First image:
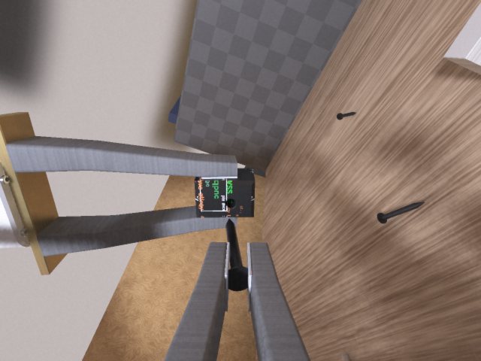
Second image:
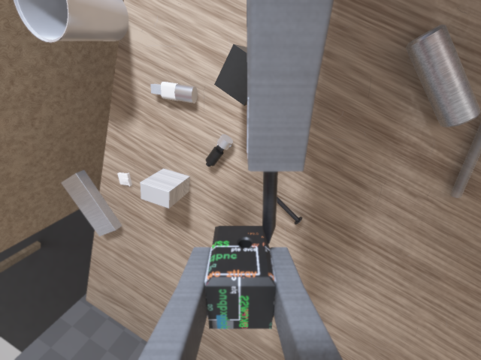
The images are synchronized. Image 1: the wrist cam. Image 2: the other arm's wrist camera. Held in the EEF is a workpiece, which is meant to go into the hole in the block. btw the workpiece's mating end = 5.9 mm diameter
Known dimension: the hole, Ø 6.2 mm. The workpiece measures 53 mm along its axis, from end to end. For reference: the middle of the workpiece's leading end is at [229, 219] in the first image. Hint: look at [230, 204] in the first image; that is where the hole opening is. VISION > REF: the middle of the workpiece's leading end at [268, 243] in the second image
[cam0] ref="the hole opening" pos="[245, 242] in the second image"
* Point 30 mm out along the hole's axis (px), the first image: [230, 230]
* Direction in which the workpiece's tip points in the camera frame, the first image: [-0.12, -0.35, 0.93]
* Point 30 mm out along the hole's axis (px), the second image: [245, 182]
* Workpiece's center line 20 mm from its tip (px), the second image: [269, 201]
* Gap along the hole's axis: 1 mm
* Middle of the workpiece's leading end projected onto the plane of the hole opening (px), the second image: [268, 244]
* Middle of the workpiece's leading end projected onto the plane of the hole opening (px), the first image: [229, 218]
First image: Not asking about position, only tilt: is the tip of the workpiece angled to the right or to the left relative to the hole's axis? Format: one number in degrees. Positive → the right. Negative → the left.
-5
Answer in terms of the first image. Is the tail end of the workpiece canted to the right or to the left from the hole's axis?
Right
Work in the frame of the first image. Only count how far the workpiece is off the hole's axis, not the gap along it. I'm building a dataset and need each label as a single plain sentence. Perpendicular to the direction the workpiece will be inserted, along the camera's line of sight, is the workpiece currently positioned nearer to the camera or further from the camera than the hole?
It is positioned further from the camera.
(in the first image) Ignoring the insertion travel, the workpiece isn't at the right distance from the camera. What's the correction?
Bring it closer to the camera.
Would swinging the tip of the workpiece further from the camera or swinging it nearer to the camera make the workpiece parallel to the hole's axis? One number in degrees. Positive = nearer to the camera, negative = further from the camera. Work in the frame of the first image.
1
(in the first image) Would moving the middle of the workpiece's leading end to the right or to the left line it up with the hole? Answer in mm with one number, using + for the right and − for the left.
1
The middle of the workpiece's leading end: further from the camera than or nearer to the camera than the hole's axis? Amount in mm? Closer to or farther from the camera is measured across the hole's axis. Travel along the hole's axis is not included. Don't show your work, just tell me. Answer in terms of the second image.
0 mm
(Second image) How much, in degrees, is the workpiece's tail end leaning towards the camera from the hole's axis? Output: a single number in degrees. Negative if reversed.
-5
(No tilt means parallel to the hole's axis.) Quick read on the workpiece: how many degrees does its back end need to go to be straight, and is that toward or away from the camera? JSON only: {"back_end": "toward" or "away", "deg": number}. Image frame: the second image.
{"back_end": "toward", "deg": 5}
